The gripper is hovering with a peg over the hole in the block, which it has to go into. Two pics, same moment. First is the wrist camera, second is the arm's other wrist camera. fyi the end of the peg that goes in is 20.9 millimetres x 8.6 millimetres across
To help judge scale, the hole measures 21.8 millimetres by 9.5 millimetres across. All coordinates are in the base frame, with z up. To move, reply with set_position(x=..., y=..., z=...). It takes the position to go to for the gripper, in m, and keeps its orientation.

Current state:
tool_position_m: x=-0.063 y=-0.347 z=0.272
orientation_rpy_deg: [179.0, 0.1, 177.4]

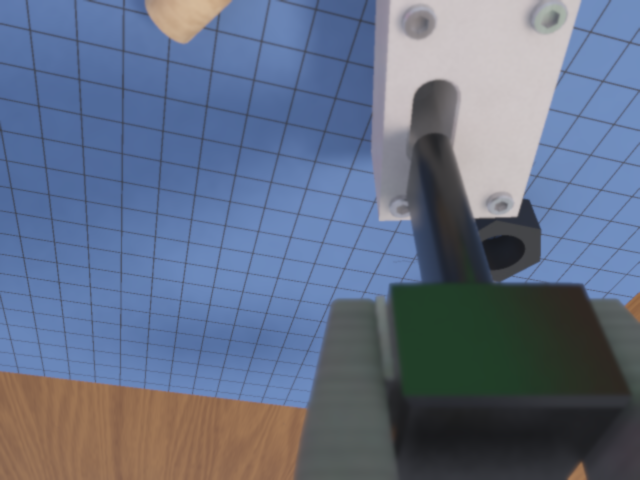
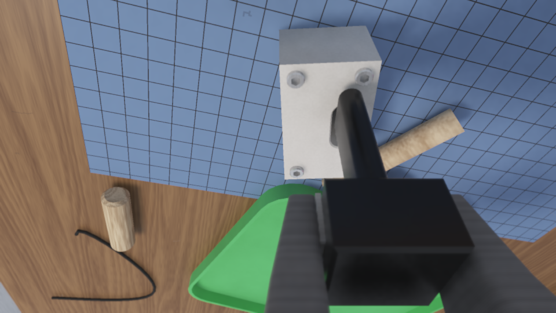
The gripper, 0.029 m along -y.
set_position(x=-0.063, y=-0.376, z=0.272)
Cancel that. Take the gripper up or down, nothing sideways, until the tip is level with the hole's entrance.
set_position(x=-0.063, y=-0.347, z=0.270)
